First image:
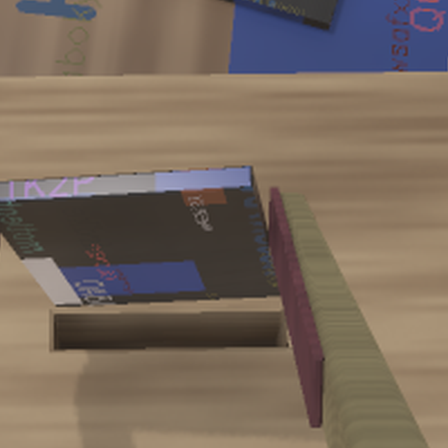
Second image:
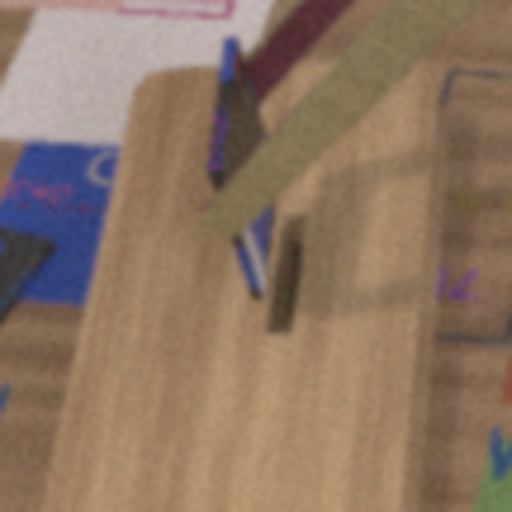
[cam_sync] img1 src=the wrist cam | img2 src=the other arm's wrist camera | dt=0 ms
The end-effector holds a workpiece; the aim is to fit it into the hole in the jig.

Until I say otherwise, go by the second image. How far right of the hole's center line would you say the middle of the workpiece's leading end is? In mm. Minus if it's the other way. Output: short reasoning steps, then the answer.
Lower end at (266, 236), hole at (286, 271)
Gap along the axis ≈ 8.0 mm
Pushed straight in, it lands at (275, 273)
Its miss has a component of 11.4 px left
Scale that way ≈ 6.36 px/mm
Offset = 11.4 / 6.36 = 1.8 mm
Final answer: -1.8
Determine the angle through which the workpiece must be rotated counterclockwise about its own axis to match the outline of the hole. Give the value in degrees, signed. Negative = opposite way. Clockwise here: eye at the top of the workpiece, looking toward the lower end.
1
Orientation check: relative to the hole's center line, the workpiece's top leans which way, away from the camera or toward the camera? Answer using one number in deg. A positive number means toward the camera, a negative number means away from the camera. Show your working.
If it were straight, the workpiece would be seen about 47° from end-on
It's seen about 38° from end-on
Its top leans 47 - 38 = 9° toward the camera, so its lower end points away from the camera
Final answer: 9
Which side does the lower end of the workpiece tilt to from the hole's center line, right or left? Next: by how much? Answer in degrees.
Right, 3°
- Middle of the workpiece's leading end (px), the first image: (167, 292)
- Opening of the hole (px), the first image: (170, 329)
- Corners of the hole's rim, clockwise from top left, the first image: (53, 312), (286, 309), (289, 345), (53, 349)
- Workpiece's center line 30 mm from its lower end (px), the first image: (118, 192)
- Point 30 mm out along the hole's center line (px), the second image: (252, 125)
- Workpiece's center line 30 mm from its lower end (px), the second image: (225, 110)
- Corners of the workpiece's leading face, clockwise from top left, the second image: (266, 174), (280, 174), (266, 300), (252, 300)
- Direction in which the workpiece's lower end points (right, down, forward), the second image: [0.06, 0.45, 0.89]
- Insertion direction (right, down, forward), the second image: [0.05, 0.60, 0.80]
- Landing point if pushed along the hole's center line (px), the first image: (166, 313)
